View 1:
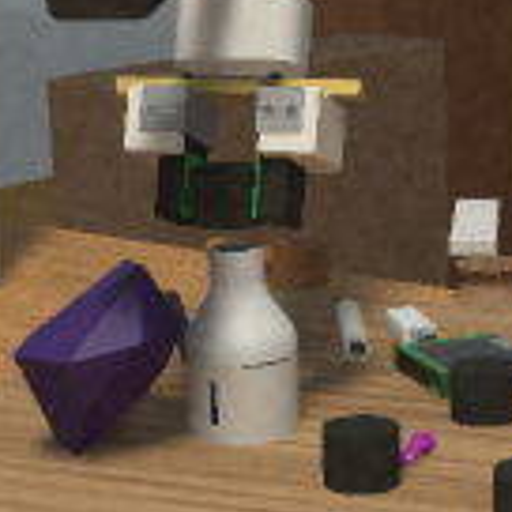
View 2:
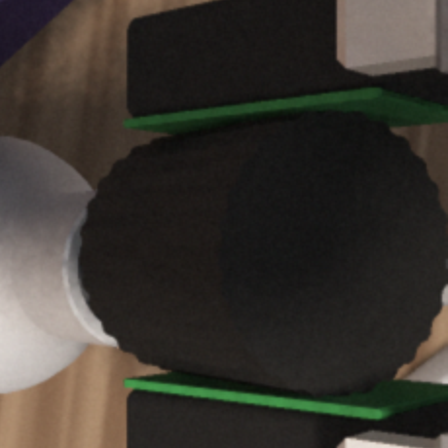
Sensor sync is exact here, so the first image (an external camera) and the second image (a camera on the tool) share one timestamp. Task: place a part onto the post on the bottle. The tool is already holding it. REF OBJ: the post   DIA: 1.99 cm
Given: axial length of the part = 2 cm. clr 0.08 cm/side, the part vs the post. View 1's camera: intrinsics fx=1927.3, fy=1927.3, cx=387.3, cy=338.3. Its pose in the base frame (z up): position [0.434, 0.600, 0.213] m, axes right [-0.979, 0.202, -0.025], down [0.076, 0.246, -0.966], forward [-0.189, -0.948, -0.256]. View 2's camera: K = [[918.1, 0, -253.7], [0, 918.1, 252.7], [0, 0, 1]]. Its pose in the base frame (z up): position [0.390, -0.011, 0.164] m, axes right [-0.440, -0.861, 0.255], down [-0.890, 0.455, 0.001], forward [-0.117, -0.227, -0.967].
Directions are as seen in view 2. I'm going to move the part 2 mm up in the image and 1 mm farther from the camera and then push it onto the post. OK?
No. That move goes the wrong way. Move the part 2 mm down in the image and 1 mm farther from the camera. Then slide it straight on.
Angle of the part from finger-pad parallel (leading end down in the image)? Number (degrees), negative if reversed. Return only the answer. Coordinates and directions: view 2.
0
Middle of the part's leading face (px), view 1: (229, 222)
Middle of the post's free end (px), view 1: (236, 247)
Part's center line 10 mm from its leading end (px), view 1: (227, 195)
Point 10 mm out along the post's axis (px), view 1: (234, 220)
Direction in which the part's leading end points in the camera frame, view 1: [0.02, 0.97, 0.25]
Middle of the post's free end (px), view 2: (135, 268)
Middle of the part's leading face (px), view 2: (181, 253)
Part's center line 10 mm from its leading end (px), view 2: (252, 253)
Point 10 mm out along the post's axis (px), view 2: (195, 269)
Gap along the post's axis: 9 mm
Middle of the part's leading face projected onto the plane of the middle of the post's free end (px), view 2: (127, 253)
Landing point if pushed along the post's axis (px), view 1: (230, 248)
